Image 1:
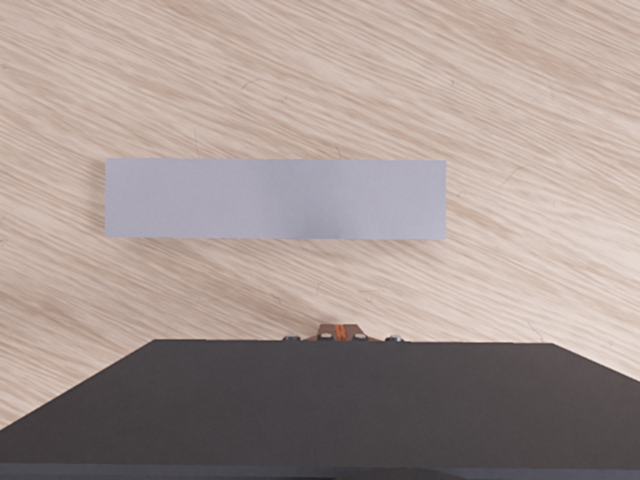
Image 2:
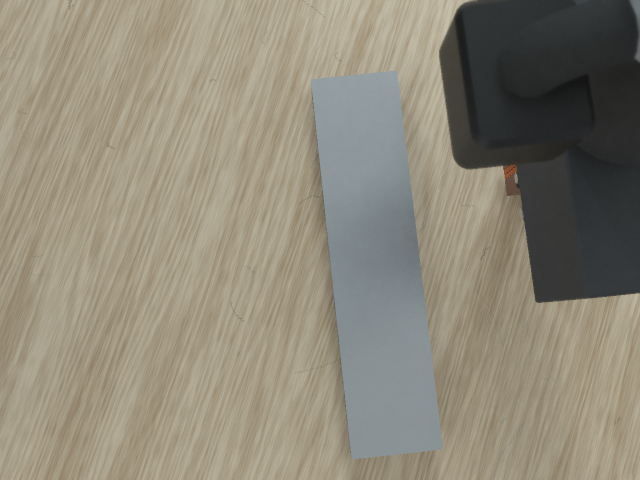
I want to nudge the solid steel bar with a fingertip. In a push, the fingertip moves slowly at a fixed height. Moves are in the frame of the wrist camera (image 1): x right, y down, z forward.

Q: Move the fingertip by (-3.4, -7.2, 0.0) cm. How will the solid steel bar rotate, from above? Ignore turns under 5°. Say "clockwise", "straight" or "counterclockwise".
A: straight

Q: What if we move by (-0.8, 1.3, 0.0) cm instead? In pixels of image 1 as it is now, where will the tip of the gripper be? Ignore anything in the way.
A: (322, 358)

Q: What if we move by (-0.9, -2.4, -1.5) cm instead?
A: (321, 293)

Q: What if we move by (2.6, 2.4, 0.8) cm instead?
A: (384, 372)

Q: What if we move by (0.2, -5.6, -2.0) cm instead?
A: (345, 226)
